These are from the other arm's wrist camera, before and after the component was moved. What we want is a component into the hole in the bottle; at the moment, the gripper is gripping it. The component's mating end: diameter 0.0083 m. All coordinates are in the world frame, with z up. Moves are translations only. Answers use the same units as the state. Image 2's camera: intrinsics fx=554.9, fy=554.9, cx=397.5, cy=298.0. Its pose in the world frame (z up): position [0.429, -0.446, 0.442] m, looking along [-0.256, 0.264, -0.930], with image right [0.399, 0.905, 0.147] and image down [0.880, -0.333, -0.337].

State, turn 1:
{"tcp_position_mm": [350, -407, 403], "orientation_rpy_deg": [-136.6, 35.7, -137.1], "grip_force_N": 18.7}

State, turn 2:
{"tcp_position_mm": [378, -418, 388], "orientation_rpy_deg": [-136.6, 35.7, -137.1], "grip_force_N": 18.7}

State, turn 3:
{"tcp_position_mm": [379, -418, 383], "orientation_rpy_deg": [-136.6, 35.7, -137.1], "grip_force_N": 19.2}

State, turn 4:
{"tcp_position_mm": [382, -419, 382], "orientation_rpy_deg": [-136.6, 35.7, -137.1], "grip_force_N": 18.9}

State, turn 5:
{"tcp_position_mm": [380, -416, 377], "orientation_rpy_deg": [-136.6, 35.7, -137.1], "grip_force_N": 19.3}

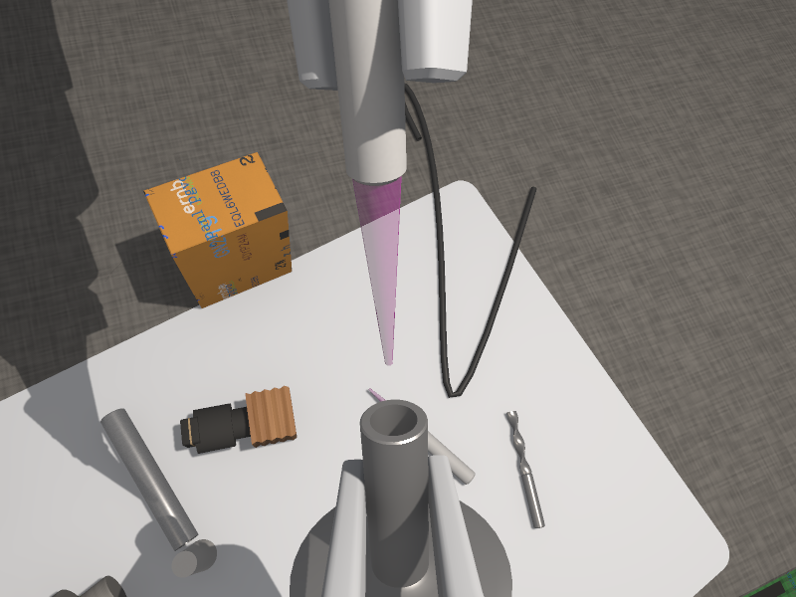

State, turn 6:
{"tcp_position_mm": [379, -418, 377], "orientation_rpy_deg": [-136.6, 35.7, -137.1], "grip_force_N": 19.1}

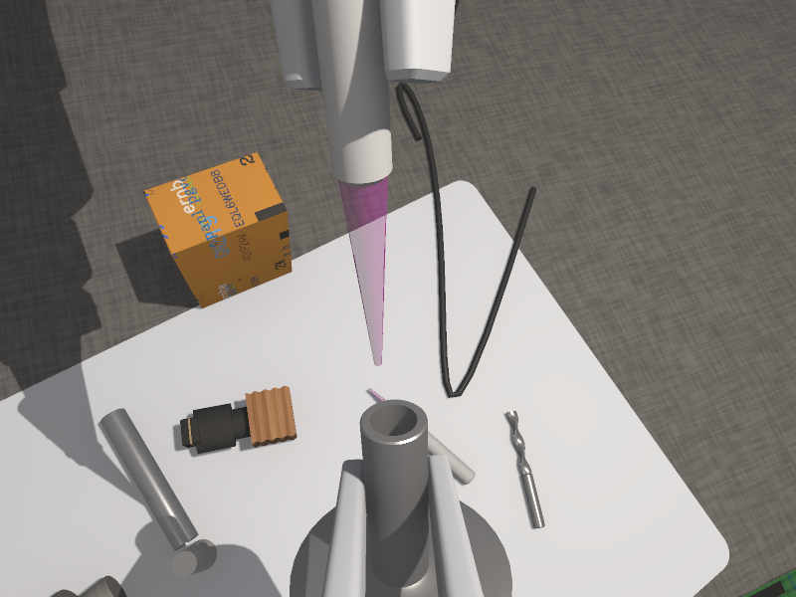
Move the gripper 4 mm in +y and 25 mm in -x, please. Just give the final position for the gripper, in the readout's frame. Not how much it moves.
[354, -414, 377]

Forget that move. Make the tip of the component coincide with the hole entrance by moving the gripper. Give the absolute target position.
[391, -419, 374]
